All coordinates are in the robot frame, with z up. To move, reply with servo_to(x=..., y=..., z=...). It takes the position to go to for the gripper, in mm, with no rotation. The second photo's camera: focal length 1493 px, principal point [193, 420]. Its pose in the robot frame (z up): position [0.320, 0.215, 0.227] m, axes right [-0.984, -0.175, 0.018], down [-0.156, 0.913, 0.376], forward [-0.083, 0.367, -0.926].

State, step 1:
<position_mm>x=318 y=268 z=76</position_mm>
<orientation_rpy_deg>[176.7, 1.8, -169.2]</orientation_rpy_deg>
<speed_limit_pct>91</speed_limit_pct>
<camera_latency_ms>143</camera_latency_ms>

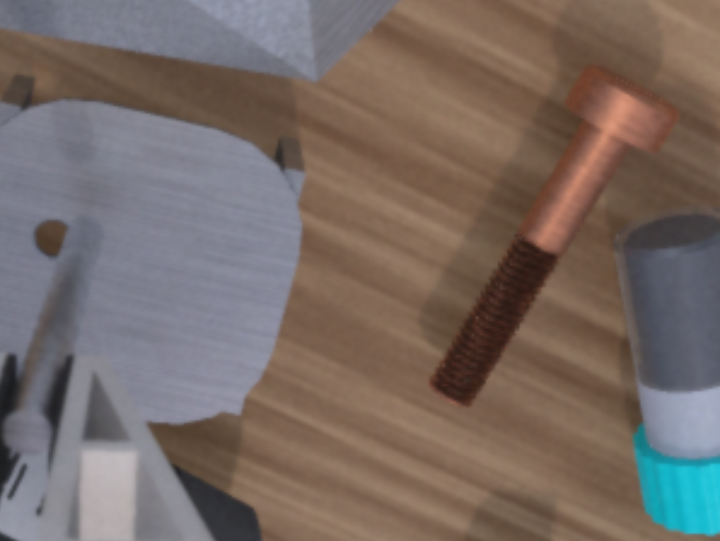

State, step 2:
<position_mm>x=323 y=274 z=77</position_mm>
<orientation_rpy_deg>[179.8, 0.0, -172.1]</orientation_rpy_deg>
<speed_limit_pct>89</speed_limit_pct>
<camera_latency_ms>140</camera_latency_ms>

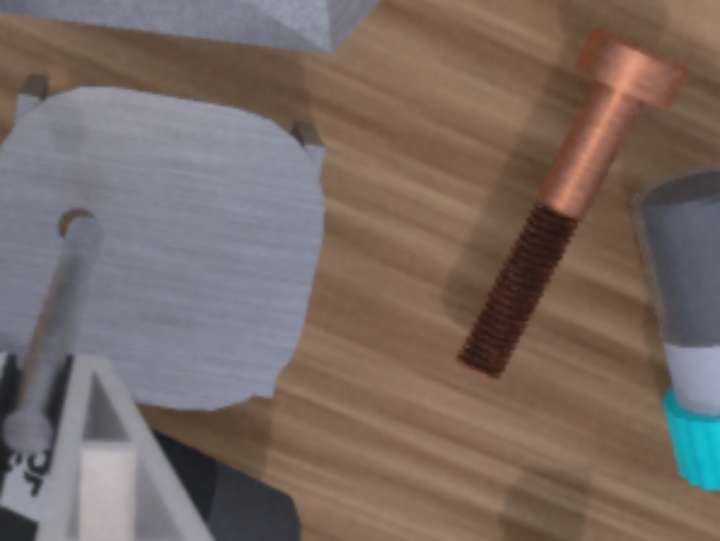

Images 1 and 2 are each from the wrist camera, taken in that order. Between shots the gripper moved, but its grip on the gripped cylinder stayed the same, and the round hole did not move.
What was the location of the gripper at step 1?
x=318 y=268 z=76
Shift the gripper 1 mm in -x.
servo_to(x=322, y=274, z=77)
